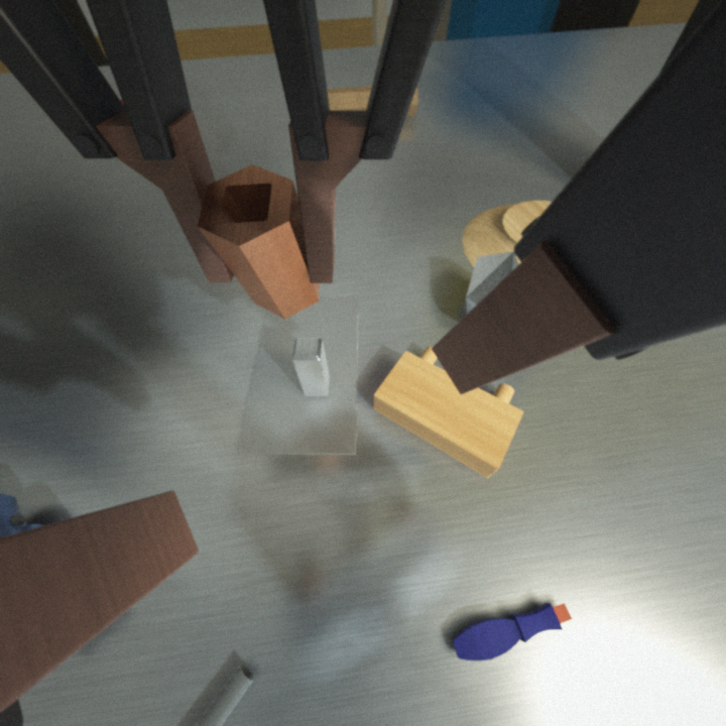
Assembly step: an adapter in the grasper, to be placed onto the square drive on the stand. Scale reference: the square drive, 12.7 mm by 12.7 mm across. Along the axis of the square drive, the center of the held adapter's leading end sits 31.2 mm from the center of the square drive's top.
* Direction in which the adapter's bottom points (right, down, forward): [0.07, 0.35, 0.93]
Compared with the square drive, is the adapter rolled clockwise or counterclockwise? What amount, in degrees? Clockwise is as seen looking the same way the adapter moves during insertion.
0°
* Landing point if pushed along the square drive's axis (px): x=302, y=336
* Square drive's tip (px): x=306, y=347
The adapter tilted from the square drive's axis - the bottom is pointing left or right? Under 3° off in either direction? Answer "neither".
Right
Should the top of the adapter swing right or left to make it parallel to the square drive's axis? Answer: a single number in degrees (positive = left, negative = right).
-7
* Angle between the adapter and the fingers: 20°
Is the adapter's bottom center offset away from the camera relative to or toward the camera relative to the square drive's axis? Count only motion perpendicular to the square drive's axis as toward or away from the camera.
Away
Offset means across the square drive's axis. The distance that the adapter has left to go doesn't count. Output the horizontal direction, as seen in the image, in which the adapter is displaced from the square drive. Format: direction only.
left
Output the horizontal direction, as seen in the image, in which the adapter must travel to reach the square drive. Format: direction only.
right
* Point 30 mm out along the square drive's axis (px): x=294, y=300
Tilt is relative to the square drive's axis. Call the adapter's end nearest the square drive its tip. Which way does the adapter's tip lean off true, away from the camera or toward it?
Away
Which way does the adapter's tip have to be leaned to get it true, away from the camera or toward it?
Toward
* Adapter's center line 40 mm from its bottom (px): x=247, y=205
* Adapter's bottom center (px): x=288, y=286
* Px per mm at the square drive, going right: 2.2
